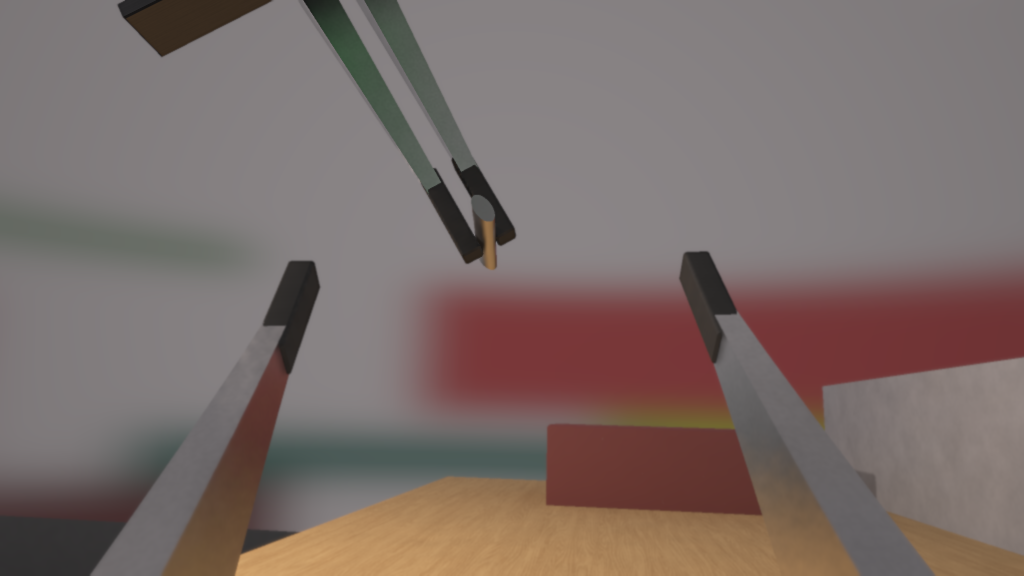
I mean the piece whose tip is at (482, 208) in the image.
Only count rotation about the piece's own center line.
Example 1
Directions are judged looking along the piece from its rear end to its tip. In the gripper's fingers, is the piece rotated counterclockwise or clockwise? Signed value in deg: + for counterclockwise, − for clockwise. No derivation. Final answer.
-5.6
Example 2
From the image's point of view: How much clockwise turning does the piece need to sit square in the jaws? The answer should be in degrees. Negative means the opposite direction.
+5.6
